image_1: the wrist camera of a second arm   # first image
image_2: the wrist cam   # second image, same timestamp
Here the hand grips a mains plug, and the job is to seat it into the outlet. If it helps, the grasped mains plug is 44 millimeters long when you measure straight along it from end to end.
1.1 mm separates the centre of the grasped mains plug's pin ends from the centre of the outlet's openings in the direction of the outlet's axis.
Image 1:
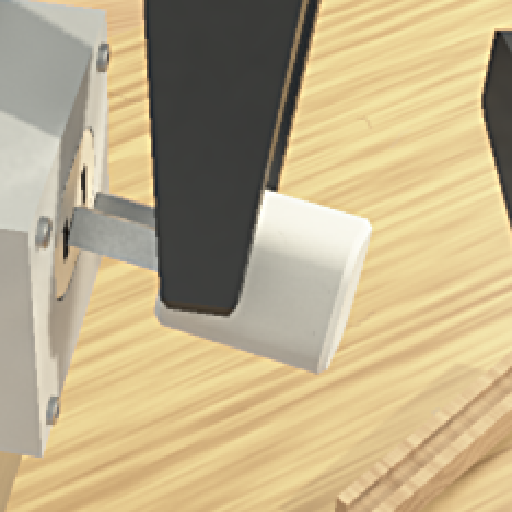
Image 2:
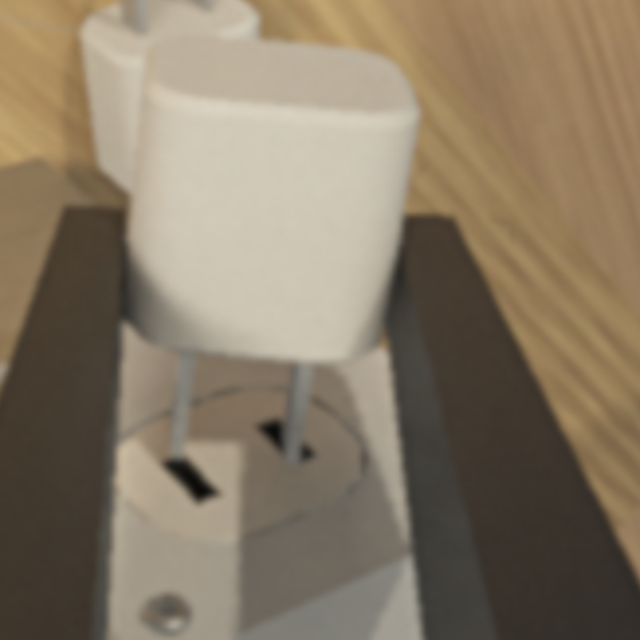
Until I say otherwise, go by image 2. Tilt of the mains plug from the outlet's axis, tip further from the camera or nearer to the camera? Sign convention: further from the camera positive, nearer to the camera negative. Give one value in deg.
-8
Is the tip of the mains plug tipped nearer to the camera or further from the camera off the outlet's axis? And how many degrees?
8° nearer
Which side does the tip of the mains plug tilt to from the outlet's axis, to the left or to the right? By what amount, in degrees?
5° left
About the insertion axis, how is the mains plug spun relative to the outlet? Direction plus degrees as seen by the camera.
CW 32°
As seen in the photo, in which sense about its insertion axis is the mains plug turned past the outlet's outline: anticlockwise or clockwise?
clockwise
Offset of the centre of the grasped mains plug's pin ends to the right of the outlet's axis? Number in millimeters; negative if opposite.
-0.6
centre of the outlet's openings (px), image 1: (75, 213)
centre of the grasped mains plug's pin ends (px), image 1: (82, 216)
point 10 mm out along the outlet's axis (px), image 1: (136, 221)
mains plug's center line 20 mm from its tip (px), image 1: (200, 251)
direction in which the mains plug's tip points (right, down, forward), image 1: [-0.94, -0.27, 0.23]
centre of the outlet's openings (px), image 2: (238, 459)
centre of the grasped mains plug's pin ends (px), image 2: (233, 449)
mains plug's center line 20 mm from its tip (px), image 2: (253, 289)
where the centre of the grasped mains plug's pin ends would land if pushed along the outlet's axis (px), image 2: (233, 456)
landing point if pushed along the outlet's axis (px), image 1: (75, 215)
